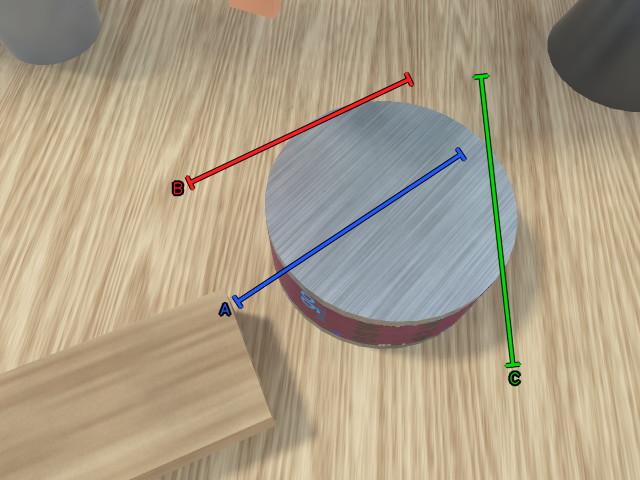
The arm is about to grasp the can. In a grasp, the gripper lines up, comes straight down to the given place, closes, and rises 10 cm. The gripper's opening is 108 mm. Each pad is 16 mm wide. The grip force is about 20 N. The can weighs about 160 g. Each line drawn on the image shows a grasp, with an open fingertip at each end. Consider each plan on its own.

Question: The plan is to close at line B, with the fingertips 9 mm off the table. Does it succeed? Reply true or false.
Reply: false

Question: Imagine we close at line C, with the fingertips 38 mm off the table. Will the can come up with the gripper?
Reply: No
